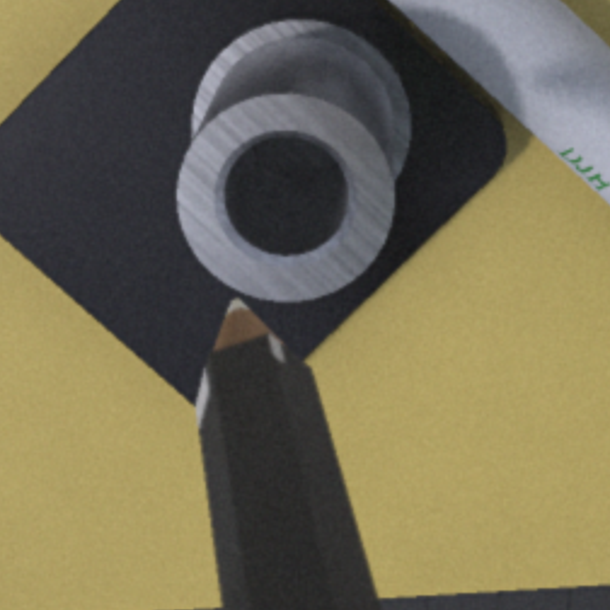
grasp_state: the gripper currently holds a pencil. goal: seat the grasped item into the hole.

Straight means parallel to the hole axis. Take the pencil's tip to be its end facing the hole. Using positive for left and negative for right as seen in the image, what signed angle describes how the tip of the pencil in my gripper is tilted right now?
11°

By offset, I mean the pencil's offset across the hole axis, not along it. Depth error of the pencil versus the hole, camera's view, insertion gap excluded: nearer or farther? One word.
farther

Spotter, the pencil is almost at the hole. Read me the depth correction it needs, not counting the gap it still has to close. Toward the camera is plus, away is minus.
+1.4 mm

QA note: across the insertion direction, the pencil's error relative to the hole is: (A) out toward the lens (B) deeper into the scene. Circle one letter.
B

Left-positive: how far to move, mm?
-2.1 mm
